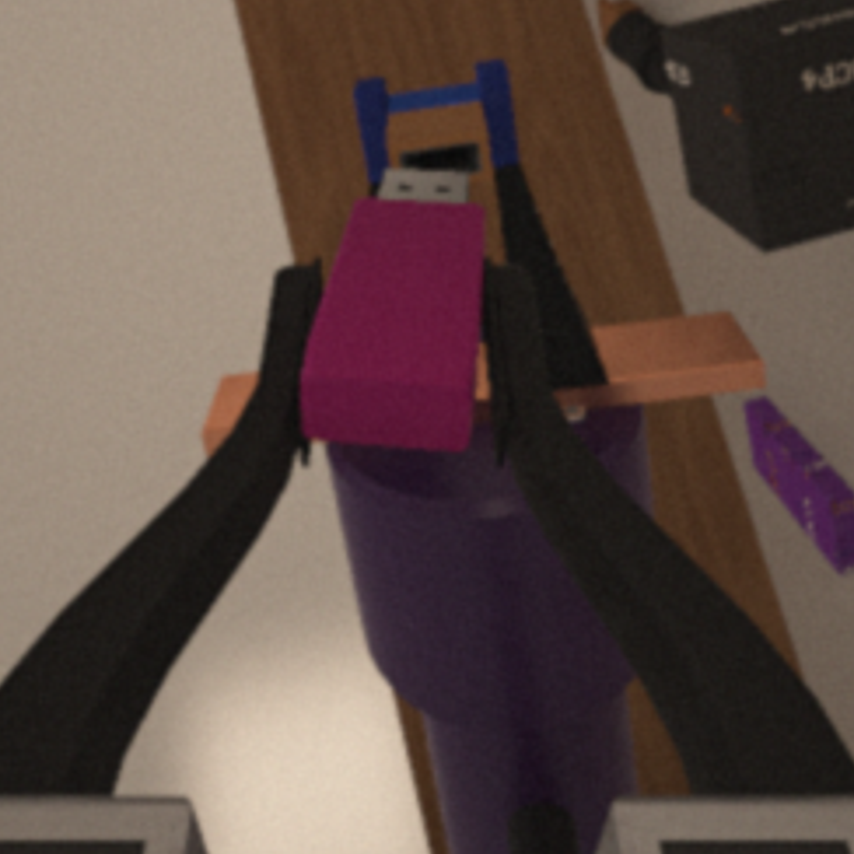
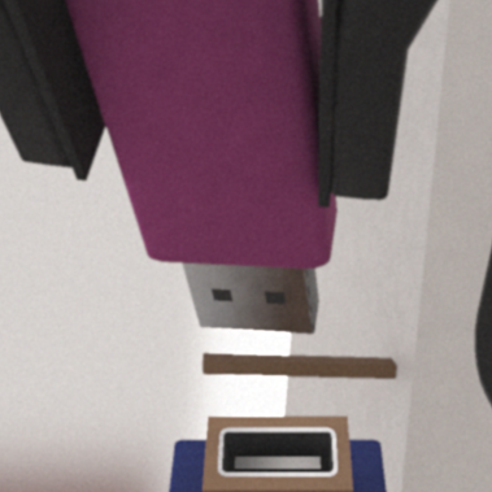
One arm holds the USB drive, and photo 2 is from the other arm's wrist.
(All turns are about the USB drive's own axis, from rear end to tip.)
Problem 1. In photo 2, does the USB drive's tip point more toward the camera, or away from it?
away
